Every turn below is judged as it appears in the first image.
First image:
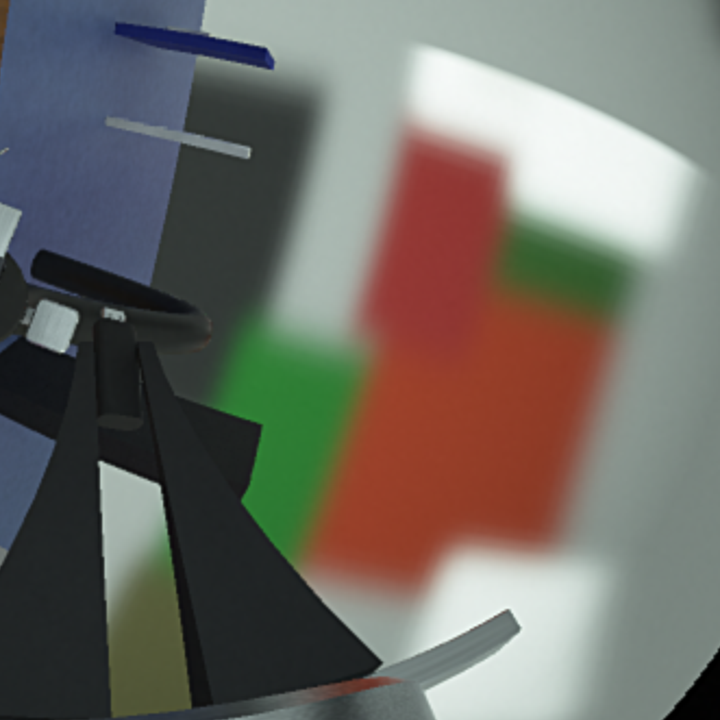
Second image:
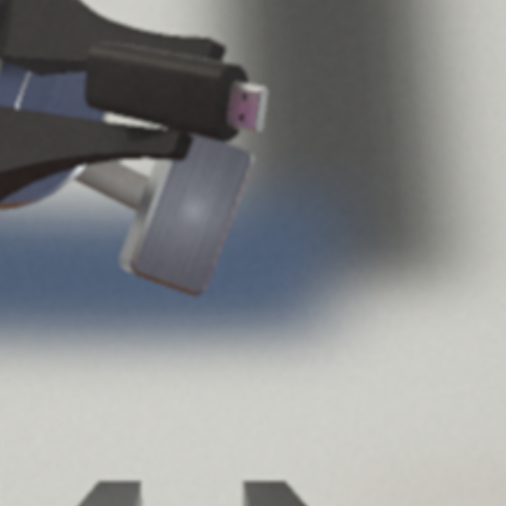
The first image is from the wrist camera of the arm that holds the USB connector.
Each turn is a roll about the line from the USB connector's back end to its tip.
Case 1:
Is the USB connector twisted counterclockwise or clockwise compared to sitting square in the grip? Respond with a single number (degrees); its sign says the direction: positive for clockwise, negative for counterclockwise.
20
